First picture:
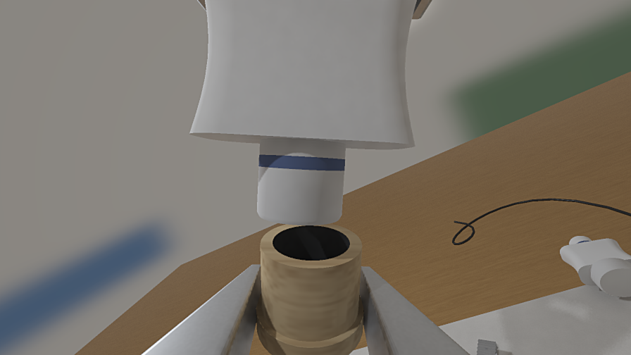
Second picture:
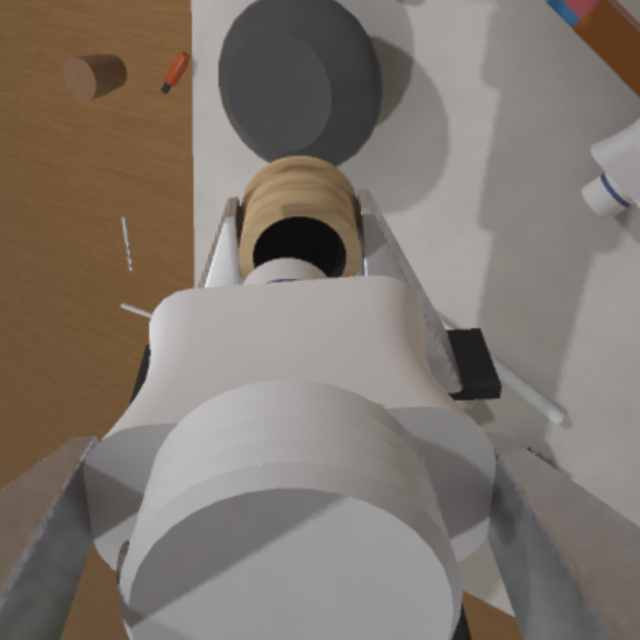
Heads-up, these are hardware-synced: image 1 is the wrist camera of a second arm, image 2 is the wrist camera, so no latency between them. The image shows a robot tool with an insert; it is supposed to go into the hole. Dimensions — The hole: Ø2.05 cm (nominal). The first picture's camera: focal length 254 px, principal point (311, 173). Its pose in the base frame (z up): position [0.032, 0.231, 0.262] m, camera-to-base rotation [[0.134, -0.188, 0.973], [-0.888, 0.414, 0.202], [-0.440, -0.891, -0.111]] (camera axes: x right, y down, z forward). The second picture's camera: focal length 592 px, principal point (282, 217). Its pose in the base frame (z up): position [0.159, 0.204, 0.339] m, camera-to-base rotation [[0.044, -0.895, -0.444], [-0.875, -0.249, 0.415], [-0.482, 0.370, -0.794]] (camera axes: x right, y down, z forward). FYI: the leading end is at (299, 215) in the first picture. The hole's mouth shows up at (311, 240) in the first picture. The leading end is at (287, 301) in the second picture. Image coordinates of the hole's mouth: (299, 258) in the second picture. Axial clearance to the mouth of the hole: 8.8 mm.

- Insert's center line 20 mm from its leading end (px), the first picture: (303, 131)
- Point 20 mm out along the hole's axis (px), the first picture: (312, 166)
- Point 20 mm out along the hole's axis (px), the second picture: (299, 312)
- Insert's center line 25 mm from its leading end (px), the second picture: (287, 366)
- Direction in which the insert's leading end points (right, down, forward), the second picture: [0.00, -0.30, 0.95]
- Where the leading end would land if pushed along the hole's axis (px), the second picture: (287, 278)
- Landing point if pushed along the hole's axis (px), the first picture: (299, 249)

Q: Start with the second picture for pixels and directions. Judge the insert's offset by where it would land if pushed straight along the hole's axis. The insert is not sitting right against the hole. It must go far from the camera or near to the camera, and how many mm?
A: Near to the camera, by 5.3 mm.

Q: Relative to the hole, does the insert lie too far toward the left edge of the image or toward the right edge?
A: It lies too far toward the left edge.

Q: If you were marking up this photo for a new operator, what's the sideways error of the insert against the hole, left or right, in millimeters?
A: Left, 2.5 mm

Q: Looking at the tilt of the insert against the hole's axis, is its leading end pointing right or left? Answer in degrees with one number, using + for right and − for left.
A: -1

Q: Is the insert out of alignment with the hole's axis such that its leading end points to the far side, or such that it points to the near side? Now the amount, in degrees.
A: Far side, 9 degrees

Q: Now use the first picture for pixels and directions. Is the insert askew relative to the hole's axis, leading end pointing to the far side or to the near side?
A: Near side

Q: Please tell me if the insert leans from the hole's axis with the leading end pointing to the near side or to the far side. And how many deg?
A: Near side, 8 degrees
